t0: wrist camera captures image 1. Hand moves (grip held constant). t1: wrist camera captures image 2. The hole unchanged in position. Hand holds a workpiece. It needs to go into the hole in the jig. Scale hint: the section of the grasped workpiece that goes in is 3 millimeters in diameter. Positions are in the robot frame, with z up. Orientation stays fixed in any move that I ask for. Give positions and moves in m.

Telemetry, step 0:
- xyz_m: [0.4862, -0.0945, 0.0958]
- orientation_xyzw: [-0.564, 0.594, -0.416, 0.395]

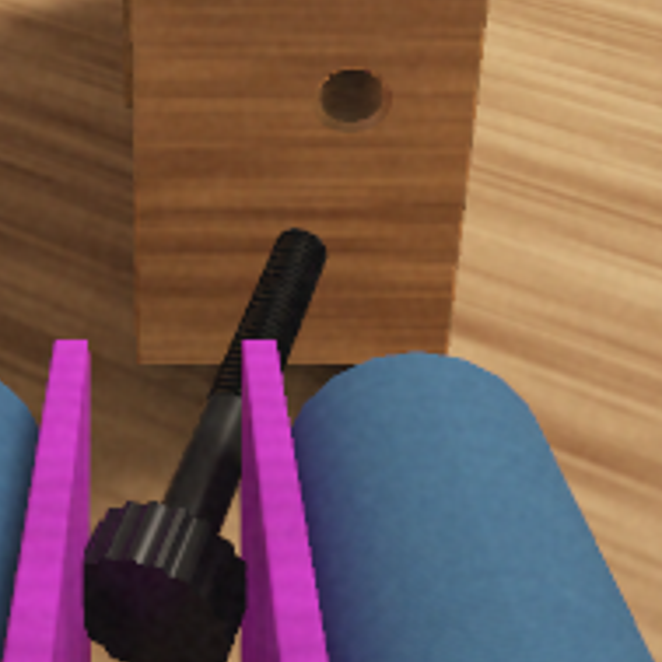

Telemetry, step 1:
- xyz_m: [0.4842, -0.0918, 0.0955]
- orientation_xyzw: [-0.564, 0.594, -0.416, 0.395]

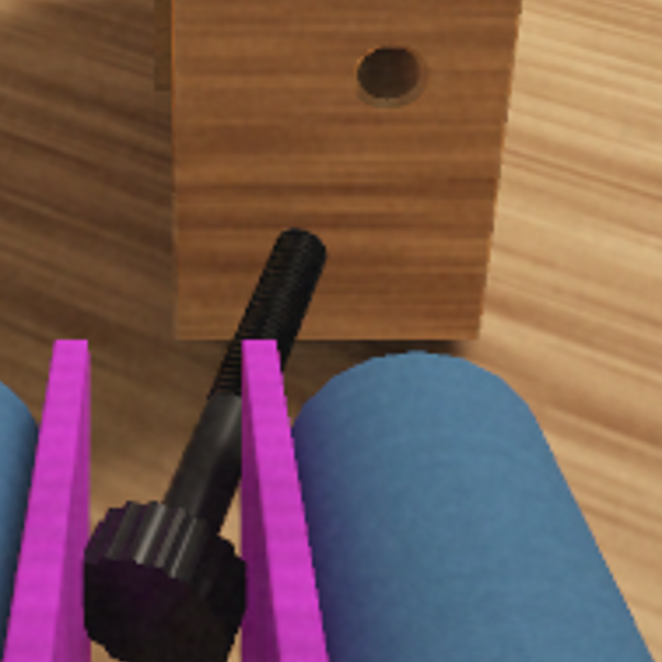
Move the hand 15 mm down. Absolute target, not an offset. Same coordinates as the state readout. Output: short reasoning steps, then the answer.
Now at [0.4842, -0.0918, 0.0955]
Move by [0.0000, 0.0000, -0.0150]
x: 0.4842 + 0.0000 = 0.4842
y: -0.0918 + 0.0000 = -0.0918
z: 0.0955 - 0.0150 = 0.0805
Final answer: [0.4842, -0.0918, 0.0805]
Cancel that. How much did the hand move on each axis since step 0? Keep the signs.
[-0.0020, 0.0027, -0.0003]
